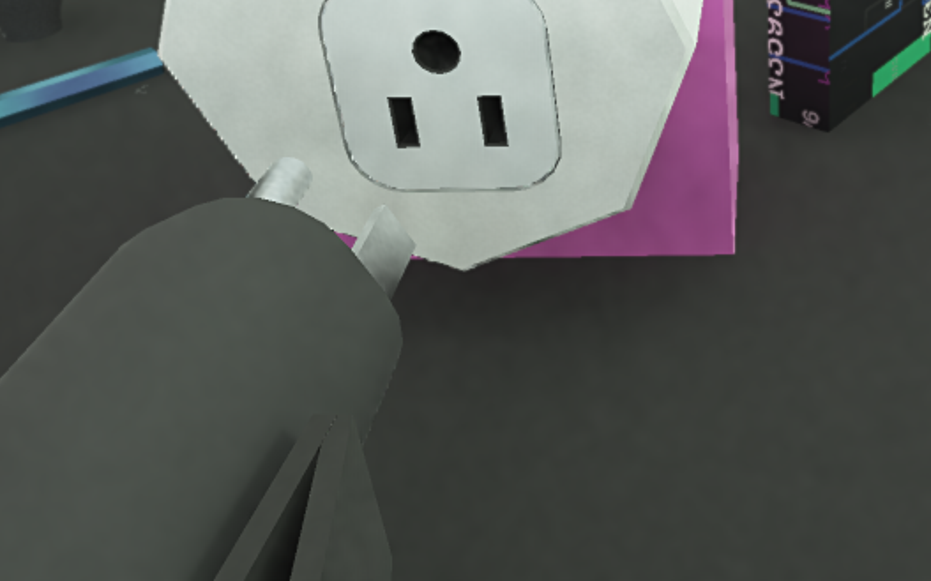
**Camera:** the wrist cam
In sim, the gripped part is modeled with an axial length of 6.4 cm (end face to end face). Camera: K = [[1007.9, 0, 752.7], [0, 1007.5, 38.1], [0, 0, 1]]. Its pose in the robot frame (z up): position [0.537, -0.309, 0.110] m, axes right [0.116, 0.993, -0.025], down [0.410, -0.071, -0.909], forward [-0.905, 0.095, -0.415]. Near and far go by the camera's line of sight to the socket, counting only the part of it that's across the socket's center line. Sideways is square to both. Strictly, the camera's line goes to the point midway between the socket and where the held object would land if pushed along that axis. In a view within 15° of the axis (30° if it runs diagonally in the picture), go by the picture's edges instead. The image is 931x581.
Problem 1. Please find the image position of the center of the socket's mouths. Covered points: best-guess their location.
[442, 90]
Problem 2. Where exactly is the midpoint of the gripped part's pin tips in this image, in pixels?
[323, 212]
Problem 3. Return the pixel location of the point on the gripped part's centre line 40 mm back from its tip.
[137, 504]
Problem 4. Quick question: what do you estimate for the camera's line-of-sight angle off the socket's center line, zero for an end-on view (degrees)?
32 degrees
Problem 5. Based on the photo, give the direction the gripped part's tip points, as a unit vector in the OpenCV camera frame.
[-0.03, -0.41, 0.91]
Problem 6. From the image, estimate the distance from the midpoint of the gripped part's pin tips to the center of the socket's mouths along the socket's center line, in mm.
29.4 mm
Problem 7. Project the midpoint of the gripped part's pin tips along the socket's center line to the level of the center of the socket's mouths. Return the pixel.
[407, 92]
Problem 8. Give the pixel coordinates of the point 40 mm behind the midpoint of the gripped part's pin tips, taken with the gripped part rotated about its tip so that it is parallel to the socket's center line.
[118, 507]
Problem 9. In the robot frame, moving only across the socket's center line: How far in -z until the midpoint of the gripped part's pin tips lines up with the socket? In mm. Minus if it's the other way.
-0.4
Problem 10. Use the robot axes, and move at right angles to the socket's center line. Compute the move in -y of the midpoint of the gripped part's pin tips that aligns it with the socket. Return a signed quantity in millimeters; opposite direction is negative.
-5.0
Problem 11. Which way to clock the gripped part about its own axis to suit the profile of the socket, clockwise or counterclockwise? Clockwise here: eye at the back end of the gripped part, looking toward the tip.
clockwise
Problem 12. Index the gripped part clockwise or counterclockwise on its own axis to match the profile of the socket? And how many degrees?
clockwise, 24 degrees
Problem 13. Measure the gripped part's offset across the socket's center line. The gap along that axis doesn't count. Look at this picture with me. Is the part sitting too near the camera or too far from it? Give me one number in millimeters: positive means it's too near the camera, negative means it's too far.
-3.4 mm
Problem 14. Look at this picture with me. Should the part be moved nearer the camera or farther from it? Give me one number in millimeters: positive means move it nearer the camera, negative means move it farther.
+3.4 mm
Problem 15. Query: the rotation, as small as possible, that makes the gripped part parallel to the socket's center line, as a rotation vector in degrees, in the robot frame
[0, 0, -2]
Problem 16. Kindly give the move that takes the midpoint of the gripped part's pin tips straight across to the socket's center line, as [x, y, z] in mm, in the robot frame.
[0.7, 5.0, 0.4]
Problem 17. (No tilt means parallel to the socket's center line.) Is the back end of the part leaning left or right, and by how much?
Right, 2°
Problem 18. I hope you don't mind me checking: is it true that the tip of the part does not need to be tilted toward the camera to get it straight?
No
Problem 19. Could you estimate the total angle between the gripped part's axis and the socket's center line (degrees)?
2 degrees
